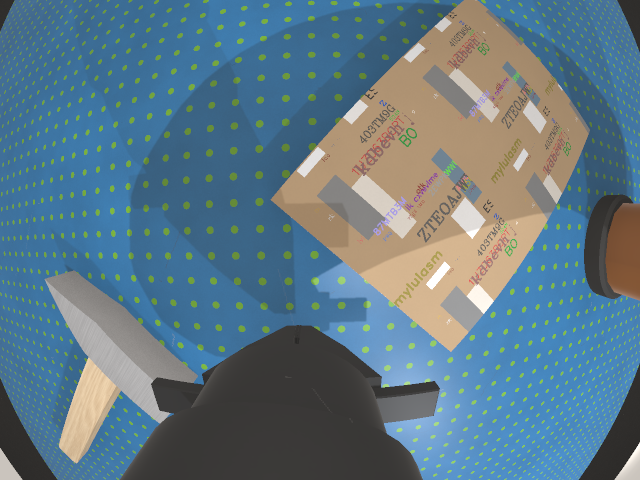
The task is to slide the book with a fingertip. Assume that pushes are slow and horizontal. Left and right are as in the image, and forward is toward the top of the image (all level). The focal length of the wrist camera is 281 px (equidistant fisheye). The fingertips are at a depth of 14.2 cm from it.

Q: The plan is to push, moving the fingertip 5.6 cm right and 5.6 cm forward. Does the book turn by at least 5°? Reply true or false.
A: false
